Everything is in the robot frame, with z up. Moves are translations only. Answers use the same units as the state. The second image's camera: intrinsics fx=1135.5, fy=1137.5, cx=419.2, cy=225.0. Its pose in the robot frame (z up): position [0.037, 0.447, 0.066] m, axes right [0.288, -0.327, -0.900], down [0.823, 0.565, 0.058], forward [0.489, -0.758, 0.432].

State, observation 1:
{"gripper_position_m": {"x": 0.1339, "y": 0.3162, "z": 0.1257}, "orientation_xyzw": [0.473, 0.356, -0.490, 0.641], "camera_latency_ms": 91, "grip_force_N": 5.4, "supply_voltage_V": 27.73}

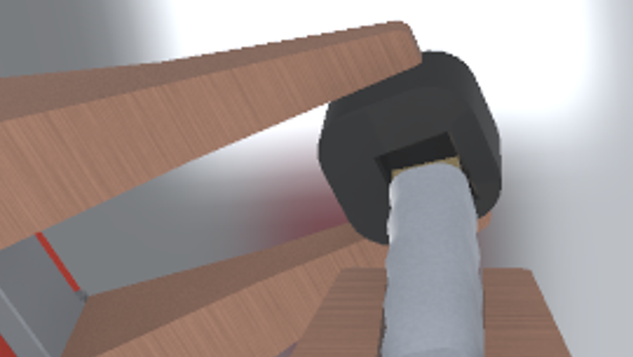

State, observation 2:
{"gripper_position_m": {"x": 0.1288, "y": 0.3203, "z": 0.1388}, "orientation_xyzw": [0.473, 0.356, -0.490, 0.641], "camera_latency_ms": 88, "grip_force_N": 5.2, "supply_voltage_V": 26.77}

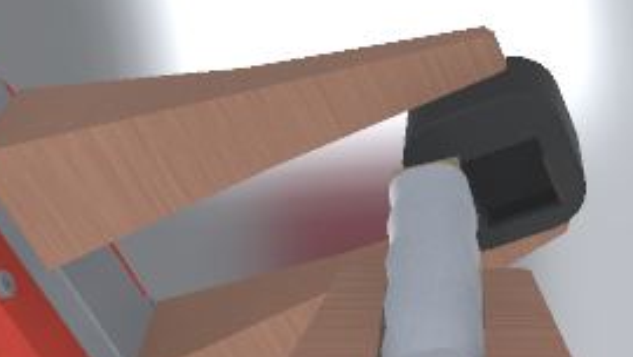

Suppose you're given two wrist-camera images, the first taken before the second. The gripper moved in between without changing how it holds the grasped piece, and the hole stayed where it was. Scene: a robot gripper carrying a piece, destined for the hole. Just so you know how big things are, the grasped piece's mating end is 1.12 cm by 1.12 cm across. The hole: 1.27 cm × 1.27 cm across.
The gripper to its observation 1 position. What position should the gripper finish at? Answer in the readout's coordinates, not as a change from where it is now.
{"x": 0.1339, "y": 0.3162, "z": 0.1257}
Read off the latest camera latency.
88 ms
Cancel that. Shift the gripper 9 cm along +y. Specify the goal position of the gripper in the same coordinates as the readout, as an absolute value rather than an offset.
{"x": 0.1288, "y": 0.4103, "z": 0.1388}
